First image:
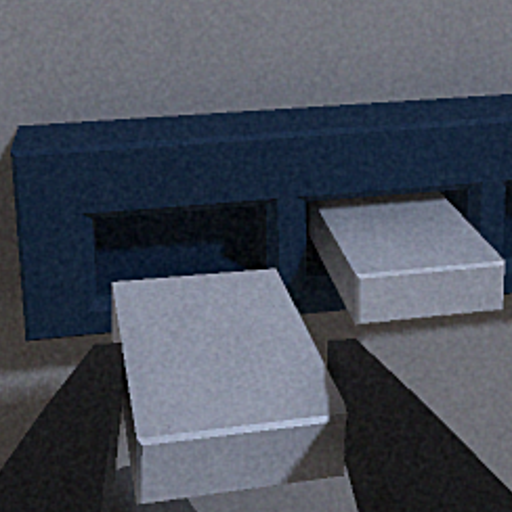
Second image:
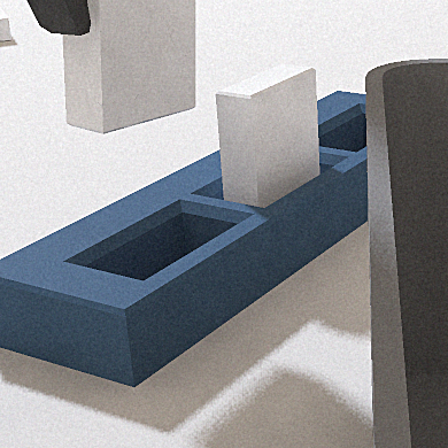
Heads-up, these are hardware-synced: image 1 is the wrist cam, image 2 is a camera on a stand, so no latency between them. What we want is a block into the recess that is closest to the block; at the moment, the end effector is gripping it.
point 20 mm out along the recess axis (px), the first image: (192, 309)
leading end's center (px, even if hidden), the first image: (194, 299)
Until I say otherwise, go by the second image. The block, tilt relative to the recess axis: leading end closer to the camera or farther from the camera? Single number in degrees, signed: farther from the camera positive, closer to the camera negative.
-1
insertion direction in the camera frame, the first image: [-0.15, -0.20, 0.97]
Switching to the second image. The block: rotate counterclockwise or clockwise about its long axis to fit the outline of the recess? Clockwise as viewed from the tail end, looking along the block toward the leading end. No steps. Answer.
counterclockwise
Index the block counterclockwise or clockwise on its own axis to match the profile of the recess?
counterclockwise
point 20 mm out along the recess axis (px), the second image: (152, 141)
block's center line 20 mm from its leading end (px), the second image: (131, 12)
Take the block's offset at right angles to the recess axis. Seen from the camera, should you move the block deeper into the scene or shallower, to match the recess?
Shallower
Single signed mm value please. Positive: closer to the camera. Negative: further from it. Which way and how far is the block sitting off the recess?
-2.8
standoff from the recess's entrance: 24.2 mm
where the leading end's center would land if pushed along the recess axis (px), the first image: (182, 234)
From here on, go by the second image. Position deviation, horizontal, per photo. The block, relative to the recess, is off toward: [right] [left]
Left
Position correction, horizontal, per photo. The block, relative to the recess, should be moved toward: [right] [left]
Right
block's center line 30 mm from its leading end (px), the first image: (234, 425)
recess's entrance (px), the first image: (182, 255)
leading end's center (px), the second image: (133, 117)
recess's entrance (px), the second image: (163, 236)
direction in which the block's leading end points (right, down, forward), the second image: [-0.06, 0.92, 0.39]
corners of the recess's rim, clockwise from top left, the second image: (78, 259), (181, 203), (241, 215), (141, 274)
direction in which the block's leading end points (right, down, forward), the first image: [-0.22, -0.24, 0.94]
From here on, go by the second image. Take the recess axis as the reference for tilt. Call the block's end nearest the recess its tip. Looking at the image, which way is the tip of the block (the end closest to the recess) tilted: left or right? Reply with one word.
left
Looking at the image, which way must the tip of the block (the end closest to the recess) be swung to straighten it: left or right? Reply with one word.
right
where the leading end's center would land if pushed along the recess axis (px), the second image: (146, 232)
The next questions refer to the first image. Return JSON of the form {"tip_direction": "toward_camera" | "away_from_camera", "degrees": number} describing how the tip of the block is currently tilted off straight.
{"tip_direction": "toward_camera", "degrees": 4}
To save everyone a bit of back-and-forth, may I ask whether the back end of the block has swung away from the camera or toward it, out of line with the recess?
Away
